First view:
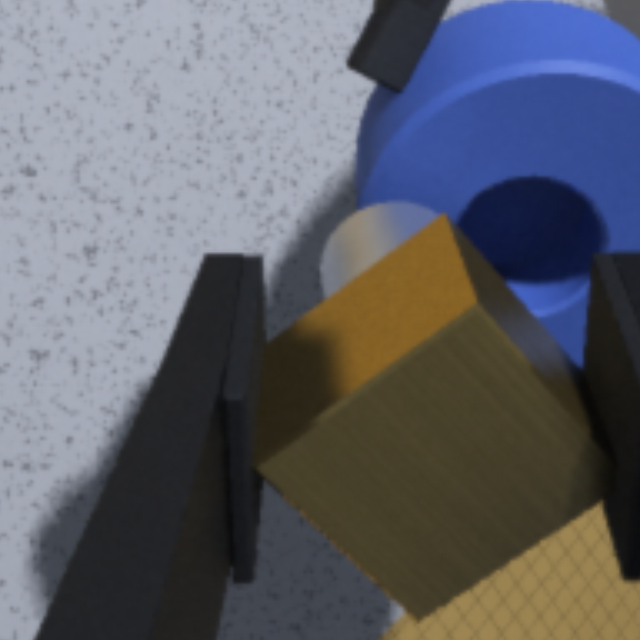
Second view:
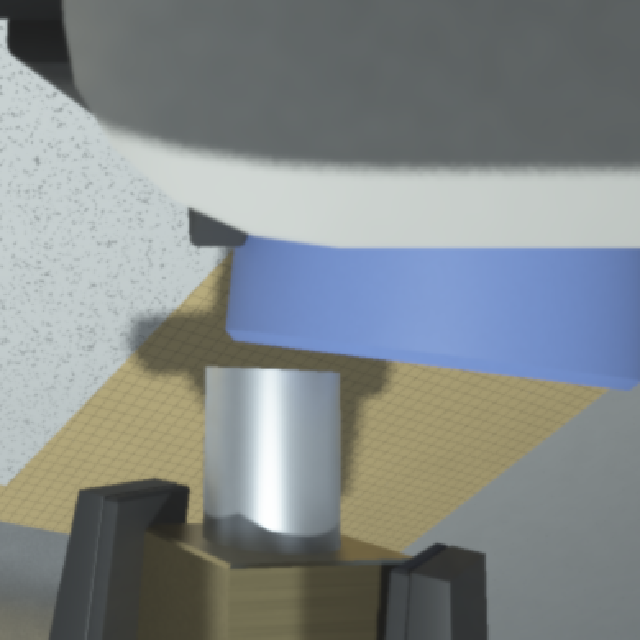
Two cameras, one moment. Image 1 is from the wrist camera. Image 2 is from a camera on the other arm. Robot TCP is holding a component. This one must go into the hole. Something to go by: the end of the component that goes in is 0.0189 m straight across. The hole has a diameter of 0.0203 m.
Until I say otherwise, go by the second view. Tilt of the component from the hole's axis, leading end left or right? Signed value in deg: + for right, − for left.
-5

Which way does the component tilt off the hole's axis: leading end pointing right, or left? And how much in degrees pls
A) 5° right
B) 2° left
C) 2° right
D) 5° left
D

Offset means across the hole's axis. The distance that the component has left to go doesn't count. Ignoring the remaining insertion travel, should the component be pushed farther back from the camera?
No.

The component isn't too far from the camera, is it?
Yes, it is.

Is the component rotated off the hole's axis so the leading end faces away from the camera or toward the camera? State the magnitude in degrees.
away, 1°

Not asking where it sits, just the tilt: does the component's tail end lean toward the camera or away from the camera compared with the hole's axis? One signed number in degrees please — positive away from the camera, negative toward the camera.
-1
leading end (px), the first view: [392, 265]
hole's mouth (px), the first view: [527, 249]
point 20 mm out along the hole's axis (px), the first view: [549, 328]
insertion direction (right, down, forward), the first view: [0.00, -0.41, 0.91]
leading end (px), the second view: [272, 369]
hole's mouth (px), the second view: [403, 361]
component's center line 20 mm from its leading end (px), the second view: [271, 514]
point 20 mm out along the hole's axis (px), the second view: [390, 516]
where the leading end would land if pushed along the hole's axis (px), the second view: [274, 345]
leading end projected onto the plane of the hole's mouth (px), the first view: [391, 253]

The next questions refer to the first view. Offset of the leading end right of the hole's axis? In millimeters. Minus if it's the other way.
-18.2

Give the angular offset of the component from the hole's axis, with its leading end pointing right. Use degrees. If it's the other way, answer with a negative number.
-5

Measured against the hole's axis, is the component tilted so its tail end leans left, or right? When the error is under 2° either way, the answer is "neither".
right
